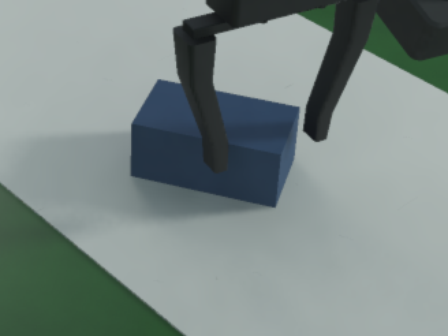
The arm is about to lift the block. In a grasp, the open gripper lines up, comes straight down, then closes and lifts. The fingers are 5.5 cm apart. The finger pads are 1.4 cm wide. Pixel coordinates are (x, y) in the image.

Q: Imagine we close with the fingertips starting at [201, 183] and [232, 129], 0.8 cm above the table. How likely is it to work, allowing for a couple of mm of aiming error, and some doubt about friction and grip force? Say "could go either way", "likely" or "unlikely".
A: likely
